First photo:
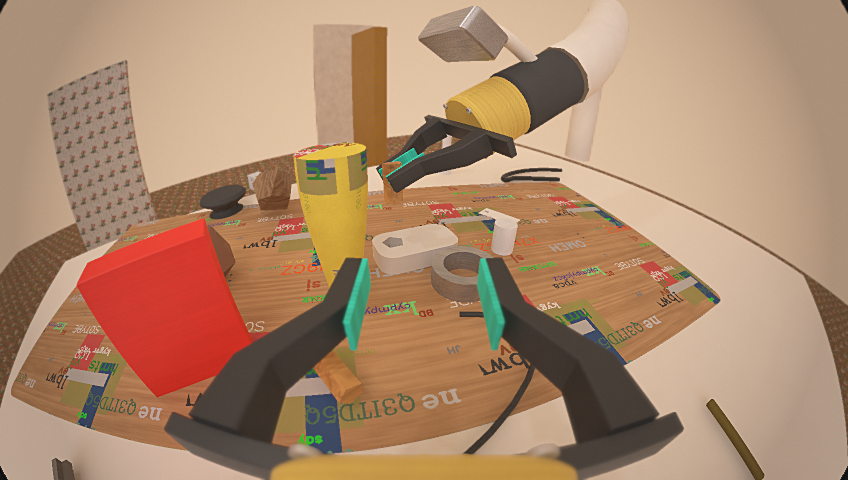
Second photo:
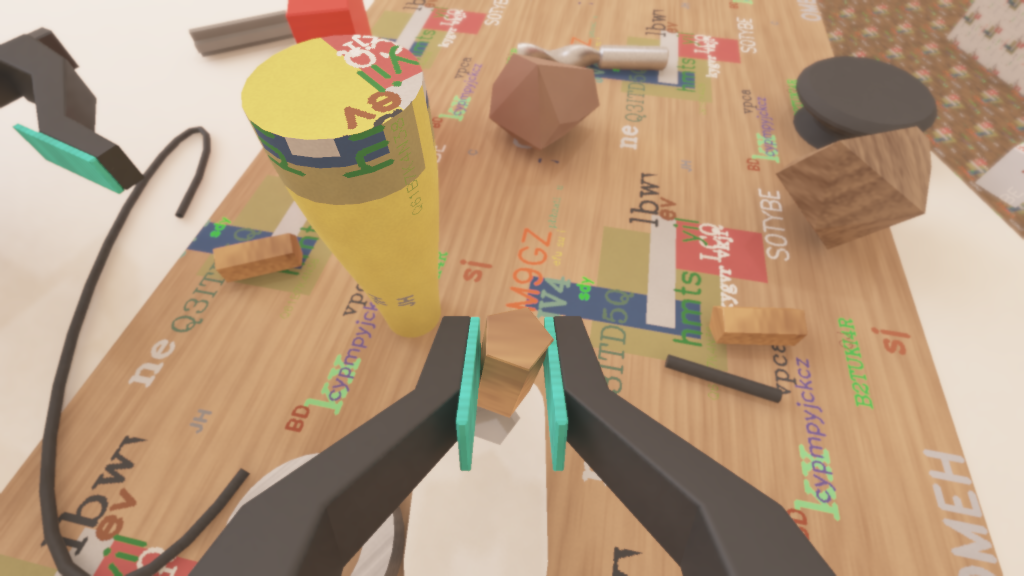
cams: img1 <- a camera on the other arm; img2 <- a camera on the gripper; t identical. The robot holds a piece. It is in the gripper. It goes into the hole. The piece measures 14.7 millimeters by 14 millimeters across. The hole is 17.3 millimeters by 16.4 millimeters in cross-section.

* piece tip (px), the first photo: (394, 202)
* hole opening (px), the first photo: (393, 242)
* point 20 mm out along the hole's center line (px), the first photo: (392, 219)
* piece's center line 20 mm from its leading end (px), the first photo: (393, 176)
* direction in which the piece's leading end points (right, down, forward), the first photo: [0.03, 0.92, 0.39]
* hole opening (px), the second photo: (492, 417)
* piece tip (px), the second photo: (500, 389)
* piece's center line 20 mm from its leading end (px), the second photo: (510, 357)
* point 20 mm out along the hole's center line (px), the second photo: (489, 394)
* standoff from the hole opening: 32.6 mm
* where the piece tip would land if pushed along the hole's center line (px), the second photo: (502, 427)
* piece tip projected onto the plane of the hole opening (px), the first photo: (395, 239)
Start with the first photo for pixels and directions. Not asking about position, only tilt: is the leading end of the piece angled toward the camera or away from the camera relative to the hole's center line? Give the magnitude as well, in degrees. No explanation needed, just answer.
toward, 7 degrees
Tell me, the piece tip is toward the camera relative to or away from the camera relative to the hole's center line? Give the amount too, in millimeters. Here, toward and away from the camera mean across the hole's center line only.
away, 4.2 mm
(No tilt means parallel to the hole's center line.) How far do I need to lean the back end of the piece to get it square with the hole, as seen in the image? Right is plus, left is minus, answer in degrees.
2°
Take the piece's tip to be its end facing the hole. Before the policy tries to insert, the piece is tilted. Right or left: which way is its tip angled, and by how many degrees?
Right, 2 degrees
